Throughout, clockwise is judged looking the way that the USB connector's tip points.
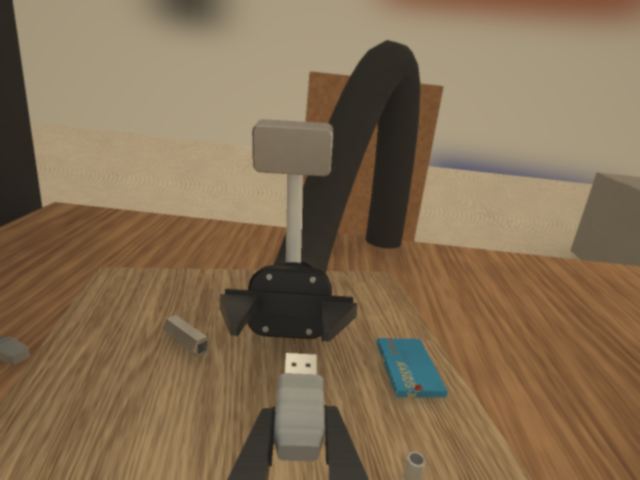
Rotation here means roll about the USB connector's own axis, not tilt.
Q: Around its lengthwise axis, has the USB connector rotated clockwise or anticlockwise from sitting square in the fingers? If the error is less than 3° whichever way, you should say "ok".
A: clockwise
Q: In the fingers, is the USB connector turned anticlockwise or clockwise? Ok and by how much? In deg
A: clockwise, 7°
